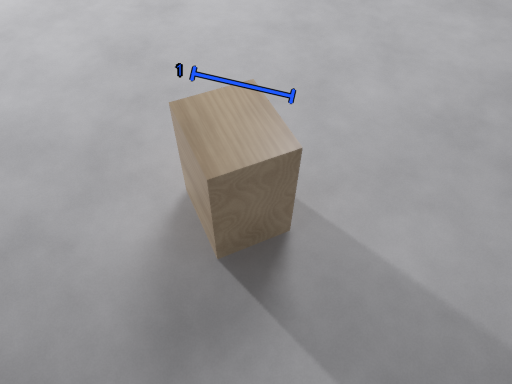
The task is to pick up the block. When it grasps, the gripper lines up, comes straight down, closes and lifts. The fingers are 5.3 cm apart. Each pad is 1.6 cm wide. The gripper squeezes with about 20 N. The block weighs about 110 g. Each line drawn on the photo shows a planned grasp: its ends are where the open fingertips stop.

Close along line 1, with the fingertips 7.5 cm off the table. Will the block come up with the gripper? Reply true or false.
false

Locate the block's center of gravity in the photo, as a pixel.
(234, 172)
